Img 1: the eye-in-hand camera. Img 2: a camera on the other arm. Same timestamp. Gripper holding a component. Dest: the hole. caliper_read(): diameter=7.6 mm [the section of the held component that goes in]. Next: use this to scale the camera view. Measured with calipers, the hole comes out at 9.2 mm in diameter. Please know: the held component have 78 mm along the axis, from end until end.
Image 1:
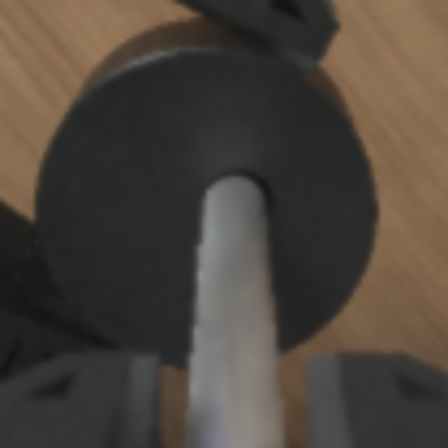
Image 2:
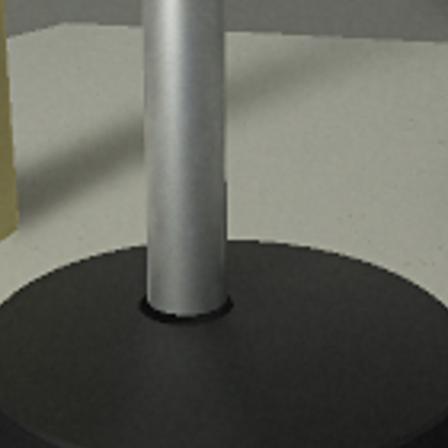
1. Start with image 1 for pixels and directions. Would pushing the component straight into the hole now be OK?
Yes. It's lined up and straight, so guide it straight in.
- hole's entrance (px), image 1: (238, 203)
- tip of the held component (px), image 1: (234, 206)
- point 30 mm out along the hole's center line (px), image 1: (239, 325)
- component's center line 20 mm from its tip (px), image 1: (234, 280)
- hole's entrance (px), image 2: (185, 303)
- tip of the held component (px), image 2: (187, 297)
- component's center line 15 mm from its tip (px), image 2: (185, 144)
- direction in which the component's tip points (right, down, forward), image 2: [0.01, 0.99, 0.13]
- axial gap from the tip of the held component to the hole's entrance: 0.8 mm
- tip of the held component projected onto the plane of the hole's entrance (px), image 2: (187, 305)
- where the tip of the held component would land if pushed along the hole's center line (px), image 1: (234, 203)
